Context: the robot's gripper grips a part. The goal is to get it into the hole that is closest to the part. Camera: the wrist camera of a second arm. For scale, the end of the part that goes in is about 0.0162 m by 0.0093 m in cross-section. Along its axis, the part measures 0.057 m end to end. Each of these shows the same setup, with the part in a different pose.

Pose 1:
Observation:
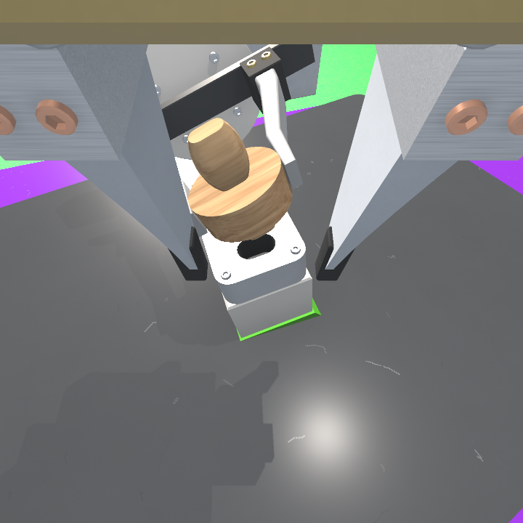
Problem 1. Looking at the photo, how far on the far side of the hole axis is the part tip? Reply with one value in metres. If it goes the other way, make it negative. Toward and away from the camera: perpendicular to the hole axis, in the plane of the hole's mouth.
0.0025
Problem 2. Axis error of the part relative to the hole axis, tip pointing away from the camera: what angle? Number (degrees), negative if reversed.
1
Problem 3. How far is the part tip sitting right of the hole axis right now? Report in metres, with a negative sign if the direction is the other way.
0.0038
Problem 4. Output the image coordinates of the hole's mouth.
[256, 246]
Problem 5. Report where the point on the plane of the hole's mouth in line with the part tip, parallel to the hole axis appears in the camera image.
[262, 240]
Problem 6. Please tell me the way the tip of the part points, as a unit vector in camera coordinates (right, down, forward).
[0.31, 0.48, 0.82]

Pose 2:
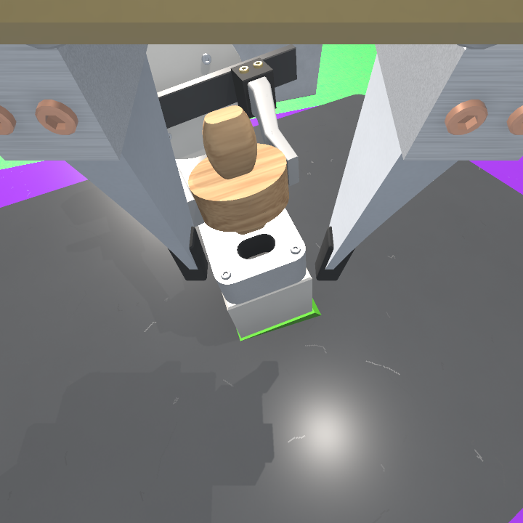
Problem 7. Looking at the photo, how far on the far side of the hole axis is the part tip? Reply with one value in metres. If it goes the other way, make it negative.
0.0058
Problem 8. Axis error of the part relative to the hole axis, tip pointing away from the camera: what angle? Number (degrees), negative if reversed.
0
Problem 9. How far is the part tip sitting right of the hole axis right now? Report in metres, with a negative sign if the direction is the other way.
-0.0003
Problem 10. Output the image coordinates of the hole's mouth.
[256, 246]
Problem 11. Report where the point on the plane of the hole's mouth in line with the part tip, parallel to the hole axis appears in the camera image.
[253, 237]
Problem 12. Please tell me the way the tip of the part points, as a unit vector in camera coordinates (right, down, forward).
[0.13, 0.55, 0.82]

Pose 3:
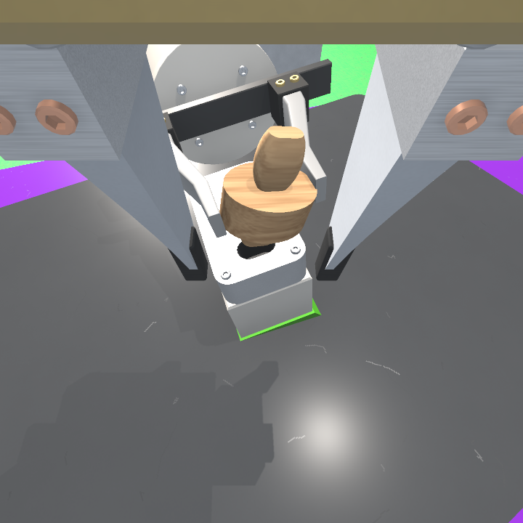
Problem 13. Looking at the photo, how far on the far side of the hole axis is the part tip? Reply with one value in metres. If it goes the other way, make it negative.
0.0015
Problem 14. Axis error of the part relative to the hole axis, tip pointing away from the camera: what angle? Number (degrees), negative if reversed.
-1
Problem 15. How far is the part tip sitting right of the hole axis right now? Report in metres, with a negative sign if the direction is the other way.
0.0010
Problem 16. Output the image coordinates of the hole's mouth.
[256, 246]
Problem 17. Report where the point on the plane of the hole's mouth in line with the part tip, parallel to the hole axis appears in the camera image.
[257, 243]
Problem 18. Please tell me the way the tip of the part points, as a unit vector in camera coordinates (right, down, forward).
[-0.19, 0.61, 0.77]

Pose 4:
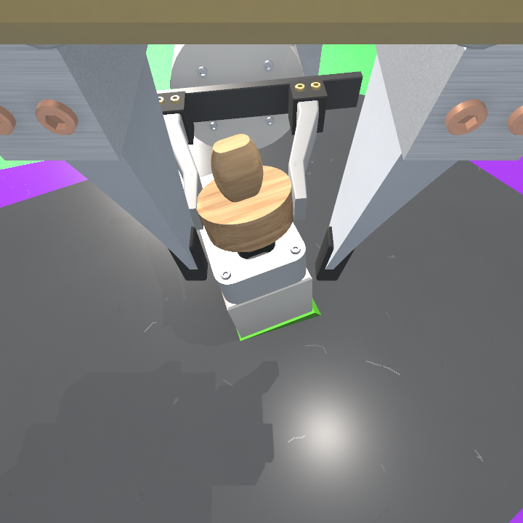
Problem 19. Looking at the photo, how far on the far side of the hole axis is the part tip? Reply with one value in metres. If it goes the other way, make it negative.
0.0010
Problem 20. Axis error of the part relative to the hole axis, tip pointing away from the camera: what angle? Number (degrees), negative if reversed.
0
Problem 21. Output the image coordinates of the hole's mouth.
[256, 246]
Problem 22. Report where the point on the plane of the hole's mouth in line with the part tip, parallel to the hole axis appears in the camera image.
[256, 244]
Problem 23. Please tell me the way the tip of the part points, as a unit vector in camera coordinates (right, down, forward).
[0.13, 0.55, 0.82]

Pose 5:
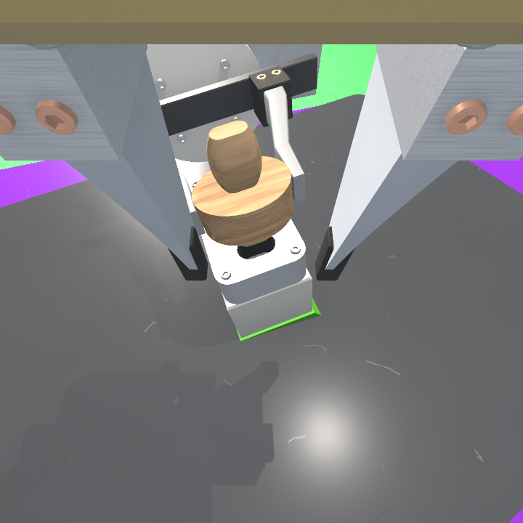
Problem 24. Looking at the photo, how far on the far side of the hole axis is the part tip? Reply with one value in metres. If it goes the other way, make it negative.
0.0000
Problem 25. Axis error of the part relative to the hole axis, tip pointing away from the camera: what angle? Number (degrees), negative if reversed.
0
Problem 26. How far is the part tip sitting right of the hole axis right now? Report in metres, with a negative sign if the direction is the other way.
0.0000
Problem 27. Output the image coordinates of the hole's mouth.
[256, 246]
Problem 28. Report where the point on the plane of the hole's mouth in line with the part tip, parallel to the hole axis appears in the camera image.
[256, 246]
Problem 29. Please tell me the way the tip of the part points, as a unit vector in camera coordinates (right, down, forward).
[0.13, 0.55, 0.82]

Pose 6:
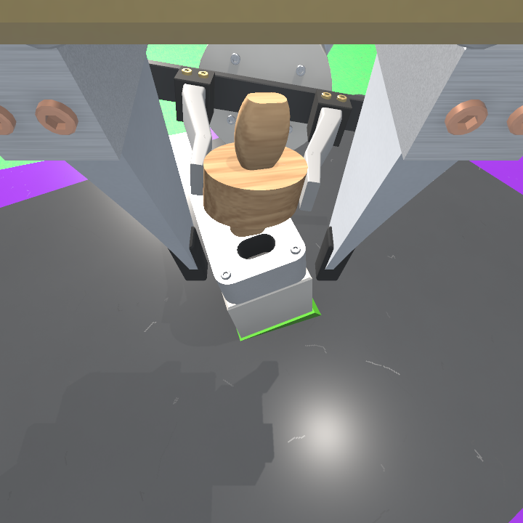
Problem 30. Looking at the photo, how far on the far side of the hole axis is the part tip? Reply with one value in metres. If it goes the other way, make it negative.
-0.0020
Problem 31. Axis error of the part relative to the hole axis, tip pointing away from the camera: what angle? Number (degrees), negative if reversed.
-4
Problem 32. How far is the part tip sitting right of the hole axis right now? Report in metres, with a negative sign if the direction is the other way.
-0.0019
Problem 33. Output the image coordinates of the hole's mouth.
[256, 246]
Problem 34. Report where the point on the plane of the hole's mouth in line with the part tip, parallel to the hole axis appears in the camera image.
[253, 250]
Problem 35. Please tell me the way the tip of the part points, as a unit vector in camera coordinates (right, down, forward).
[-0.14, 0.65, 0.75]

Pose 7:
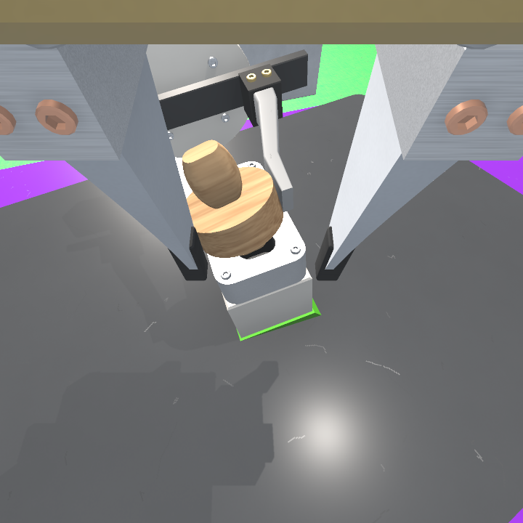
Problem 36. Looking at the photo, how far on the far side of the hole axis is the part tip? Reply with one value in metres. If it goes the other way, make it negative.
-0.0011
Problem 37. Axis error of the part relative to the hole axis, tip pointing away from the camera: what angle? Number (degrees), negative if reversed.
0
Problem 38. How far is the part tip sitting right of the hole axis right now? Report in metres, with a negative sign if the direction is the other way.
-0.0022
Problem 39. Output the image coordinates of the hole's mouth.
[256, 246]
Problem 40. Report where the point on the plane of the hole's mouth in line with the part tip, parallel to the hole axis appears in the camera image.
[252, 248]
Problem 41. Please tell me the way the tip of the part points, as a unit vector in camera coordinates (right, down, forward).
[0.28, 0.51, 0.81]

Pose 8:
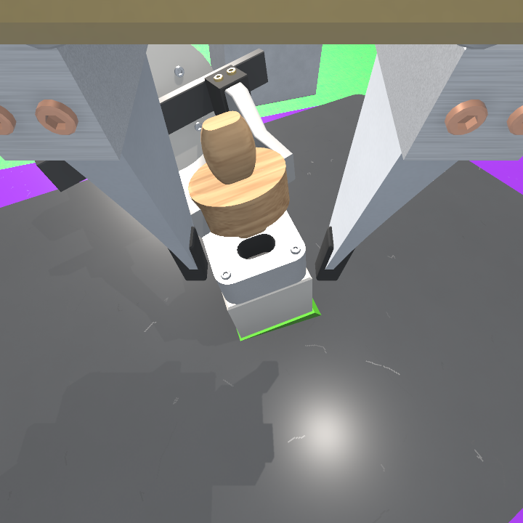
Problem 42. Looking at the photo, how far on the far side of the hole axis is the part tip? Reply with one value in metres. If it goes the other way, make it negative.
0.0041
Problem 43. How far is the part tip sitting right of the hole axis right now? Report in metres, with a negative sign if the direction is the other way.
-0.0001
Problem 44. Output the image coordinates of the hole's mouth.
[256, 246]
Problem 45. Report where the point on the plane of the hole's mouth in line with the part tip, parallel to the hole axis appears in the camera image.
[254, 239]
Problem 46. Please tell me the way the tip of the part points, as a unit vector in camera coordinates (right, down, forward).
[0.15, 0.55, 0.82]
